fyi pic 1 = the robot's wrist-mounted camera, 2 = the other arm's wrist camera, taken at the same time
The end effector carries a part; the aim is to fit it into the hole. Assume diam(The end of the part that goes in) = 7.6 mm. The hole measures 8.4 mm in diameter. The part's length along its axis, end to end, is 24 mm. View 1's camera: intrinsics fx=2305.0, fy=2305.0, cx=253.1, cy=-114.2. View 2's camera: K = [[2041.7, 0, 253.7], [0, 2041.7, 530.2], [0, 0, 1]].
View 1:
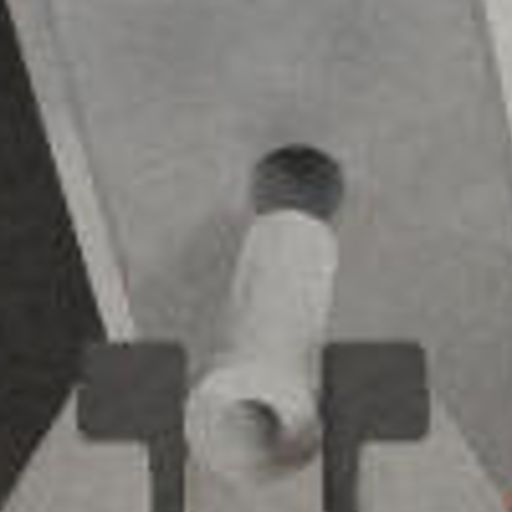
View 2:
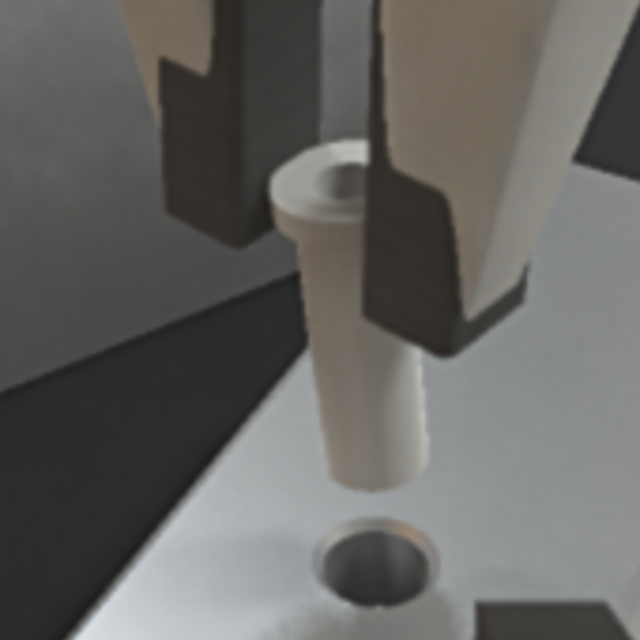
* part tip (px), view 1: (290, 250)
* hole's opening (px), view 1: (297, 192)
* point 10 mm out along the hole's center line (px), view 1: (299, 254)
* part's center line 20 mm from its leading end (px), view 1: (258, 395)
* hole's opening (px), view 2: (376, 561)
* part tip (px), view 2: (376, 459)
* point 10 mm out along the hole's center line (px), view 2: (380, 466)
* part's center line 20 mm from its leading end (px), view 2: (352, 227)
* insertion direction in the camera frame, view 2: [0.01, 0.71, 0.70]
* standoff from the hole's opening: 0.0100 m
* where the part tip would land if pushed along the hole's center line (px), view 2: (372, 555)
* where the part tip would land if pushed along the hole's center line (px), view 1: (288, 188)
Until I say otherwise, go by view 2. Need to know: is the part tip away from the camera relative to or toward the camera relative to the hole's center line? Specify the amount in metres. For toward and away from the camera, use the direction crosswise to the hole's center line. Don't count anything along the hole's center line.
away, 0.0007 m
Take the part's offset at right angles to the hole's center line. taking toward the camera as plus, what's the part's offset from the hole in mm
-0.7 mm
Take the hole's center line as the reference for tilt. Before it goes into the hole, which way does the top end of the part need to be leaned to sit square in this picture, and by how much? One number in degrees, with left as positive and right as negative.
-6.6°
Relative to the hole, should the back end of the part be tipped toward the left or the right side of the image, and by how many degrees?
Toward the right side, 6.6 degrees
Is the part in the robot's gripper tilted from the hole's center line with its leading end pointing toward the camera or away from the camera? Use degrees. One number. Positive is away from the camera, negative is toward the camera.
-4.0
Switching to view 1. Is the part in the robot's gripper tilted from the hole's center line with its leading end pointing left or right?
right
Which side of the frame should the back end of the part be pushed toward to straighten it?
Right
